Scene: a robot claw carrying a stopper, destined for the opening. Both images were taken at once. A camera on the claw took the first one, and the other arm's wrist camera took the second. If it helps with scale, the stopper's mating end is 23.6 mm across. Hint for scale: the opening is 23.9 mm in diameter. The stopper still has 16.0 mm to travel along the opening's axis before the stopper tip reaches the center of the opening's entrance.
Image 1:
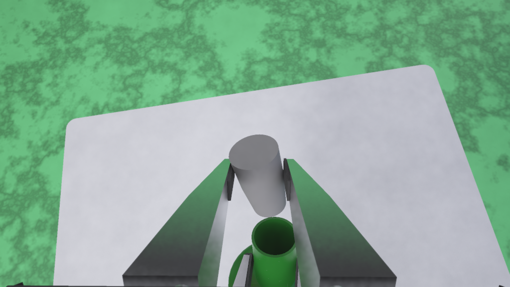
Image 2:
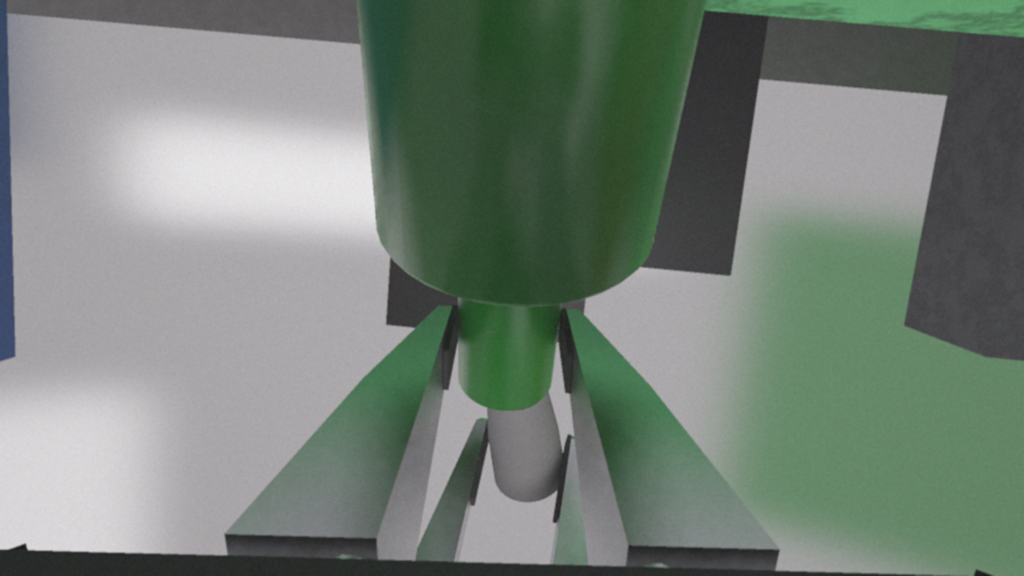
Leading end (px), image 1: (269, 203)
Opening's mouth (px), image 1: (274, 236)
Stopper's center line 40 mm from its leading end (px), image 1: (253, 152)
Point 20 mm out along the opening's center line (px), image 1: (274, 214)
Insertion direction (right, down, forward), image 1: [0.05, 0.75, 0.66]
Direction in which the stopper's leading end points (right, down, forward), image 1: [0.22, 0.74, 0.64]
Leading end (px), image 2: (516, 388)
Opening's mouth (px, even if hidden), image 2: (505, 375)
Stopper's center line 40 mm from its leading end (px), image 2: (529, 469)
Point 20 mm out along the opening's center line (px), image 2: (502, 421)
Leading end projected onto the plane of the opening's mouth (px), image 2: (519, 350)
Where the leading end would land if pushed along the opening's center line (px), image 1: (270, 220)
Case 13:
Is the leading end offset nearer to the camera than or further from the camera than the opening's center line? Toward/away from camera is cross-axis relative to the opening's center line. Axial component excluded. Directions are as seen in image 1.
Further
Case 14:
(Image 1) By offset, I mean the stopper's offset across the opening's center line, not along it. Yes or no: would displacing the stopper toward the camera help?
Yes
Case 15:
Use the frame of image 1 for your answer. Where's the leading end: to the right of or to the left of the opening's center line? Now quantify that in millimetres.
Left, 2.4 mm
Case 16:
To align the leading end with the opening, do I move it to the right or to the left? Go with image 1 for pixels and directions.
Right
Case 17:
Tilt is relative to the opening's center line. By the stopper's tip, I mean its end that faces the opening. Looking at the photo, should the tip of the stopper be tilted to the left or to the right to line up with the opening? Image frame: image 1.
To the left.
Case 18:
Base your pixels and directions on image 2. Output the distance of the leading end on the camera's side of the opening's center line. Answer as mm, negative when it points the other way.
-10.6
